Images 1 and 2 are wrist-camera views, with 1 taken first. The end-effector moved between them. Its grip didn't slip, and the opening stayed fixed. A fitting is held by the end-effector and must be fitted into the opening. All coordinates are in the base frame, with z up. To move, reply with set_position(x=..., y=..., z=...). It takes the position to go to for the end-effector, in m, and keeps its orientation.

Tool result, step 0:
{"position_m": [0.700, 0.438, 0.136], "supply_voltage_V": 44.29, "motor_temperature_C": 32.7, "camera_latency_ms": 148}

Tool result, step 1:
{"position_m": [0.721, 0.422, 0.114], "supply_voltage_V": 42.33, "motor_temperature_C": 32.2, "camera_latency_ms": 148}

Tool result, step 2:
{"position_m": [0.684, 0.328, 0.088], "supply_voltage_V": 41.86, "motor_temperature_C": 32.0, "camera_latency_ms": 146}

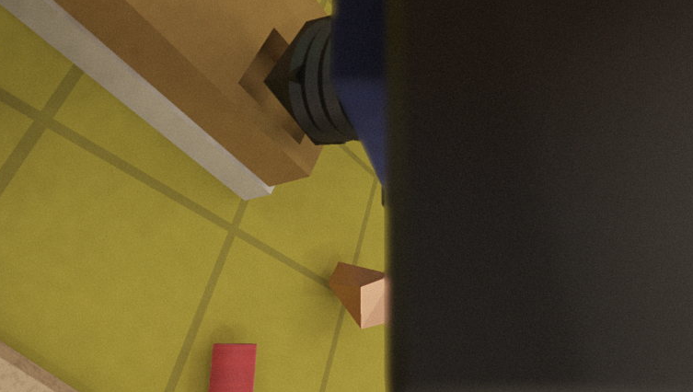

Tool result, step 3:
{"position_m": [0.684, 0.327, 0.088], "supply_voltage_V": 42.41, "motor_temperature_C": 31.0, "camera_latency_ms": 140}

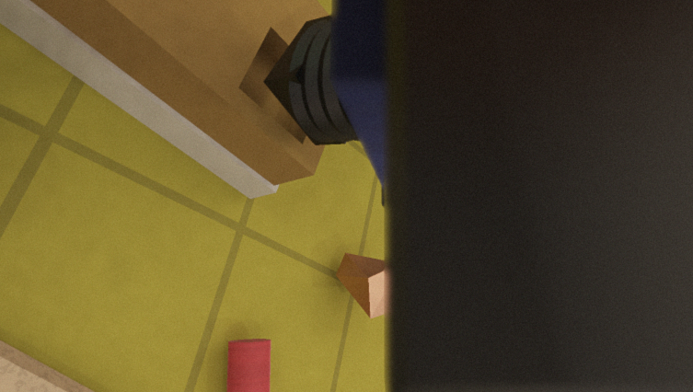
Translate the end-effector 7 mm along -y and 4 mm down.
set_position(x=0.684, y=0.320, z=0.084)
